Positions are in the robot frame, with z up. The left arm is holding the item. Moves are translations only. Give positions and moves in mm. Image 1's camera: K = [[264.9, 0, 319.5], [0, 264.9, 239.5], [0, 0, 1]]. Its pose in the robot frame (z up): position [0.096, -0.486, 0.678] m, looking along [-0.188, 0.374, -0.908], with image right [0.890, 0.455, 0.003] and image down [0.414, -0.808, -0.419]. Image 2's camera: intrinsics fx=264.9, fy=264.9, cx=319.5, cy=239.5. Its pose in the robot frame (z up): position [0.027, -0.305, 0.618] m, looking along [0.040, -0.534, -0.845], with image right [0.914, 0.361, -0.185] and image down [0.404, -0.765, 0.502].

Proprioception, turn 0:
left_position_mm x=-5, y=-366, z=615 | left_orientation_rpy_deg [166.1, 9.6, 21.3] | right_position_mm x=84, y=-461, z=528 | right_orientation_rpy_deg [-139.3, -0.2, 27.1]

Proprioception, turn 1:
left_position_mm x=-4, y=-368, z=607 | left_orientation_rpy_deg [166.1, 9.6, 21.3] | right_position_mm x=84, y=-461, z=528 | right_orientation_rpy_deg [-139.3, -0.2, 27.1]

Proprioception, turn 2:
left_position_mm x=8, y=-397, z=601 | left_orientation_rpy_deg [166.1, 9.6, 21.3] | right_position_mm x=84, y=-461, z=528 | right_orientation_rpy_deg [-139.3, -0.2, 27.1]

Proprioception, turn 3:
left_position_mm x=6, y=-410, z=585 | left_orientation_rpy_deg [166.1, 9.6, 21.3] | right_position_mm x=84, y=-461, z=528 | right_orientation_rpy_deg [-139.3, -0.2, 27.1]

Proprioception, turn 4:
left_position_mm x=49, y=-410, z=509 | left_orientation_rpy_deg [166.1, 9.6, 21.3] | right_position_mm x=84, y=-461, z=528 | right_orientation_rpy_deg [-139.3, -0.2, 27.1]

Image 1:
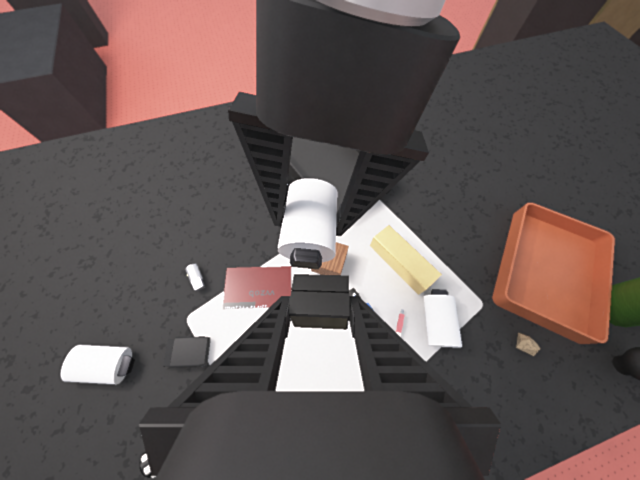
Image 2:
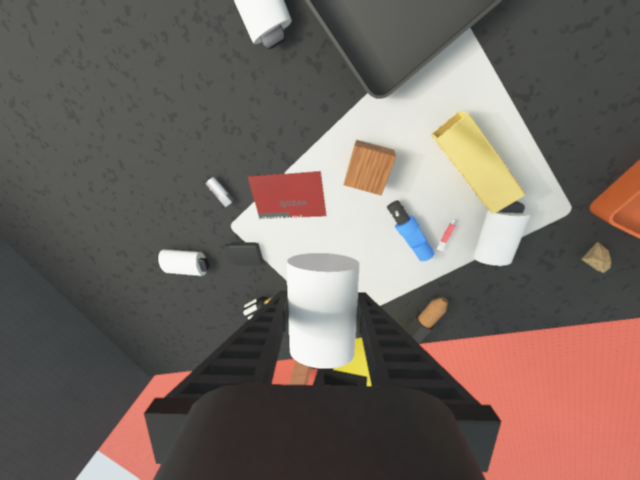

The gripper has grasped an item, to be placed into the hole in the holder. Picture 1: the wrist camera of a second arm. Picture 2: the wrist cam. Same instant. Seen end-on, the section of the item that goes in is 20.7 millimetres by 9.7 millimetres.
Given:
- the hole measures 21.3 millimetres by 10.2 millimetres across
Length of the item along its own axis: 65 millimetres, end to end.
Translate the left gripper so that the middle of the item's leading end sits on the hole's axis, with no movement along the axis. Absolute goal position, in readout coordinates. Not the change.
x=59, y=-405, z=510

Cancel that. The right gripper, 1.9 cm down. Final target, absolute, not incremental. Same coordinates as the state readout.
x=84, y=-461, z=509

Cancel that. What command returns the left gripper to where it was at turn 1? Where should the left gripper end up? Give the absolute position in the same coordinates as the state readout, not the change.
x=-4, y=-368, z=607
